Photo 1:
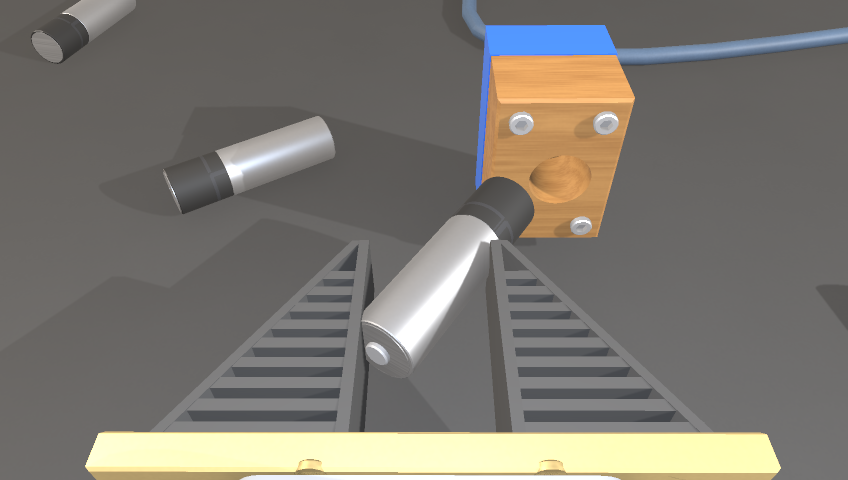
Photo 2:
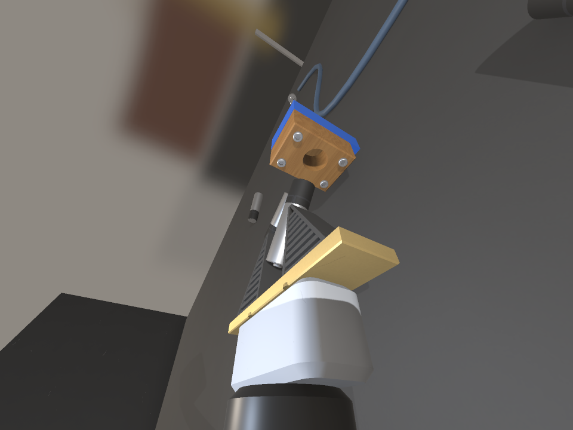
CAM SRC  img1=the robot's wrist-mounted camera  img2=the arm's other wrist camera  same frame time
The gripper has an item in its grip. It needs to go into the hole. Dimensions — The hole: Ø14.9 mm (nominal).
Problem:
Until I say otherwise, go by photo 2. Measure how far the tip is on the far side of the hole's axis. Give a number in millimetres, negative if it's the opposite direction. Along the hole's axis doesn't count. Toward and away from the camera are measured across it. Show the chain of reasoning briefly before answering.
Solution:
Photo 2: tip at (303, 184), hole at (315, 160)
Photo 1: tip at (506, 202), hole at (559, 180)
Let g be the gap along the axis, d the offset away from photo 2's camera, and s the offset to the right in photo 2
s ≈ -8.3 mm
In photo 2 it looks 12.6 mm out along the axis: 0.52 g + 0.85 d + 0.05 s = 12.6
In photo 1 it looks -12.8 mm across the axis (right is positive): -0.94 d + 0.35 s = -12.8
Solving: g = 7.8 mm, d = 10.5 mm
Answer: 10.5

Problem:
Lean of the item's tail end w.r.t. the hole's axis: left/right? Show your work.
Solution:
Tip at (303, 184)
50 mm back along its center line: (278, 264)
If it were straight, that would be at (308, 252)
The difference has a component of 36.0 px left
At about 2.01 px/mm, that's 36.0 / 2.01 = 17.9 mm
Its tail end leans asin(17.9 / 50) = 21° that way, so its tip points right
Answer: left

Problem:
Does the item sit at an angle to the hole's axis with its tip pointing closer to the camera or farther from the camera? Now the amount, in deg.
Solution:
closer, 26°
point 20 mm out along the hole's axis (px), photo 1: (574, 239)
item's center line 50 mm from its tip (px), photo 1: (379, 351)
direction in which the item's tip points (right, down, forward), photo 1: [0.55, -0.58, 0.61]
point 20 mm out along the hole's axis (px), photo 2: (318, 180)
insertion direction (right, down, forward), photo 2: [0.02, -0.71, 0.70]
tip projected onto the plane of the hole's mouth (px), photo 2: (303, 176)
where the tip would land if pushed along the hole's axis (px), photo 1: (503, 181)

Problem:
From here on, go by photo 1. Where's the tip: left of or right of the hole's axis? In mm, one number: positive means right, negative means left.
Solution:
-13.0

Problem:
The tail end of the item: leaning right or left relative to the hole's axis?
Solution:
left

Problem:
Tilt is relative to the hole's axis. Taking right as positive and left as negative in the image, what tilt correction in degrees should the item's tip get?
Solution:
-31°
